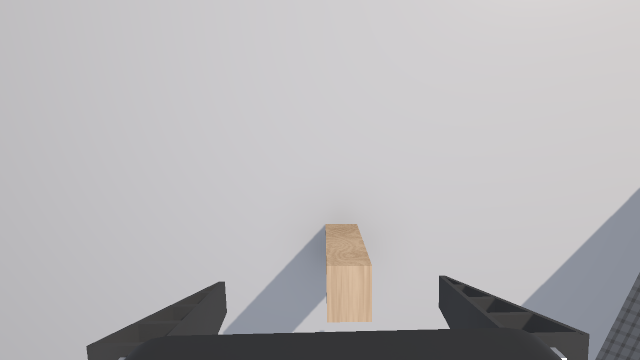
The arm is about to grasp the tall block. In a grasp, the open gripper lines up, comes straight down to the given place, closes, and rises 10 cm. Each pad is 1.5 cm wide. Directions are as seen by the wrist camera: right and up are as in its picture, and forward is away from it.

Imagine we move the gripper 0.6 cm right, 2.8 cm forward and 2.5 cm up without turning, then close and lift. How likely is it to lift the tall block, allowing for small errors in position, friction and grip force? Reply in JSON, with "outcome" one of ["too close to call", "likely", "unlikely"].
{"outcome": "likely"}

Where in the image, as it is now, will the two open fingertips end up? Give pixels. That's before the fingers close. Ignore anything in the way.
(250, 233) and (432, 228)

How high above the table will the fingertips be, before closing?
3.2 cm
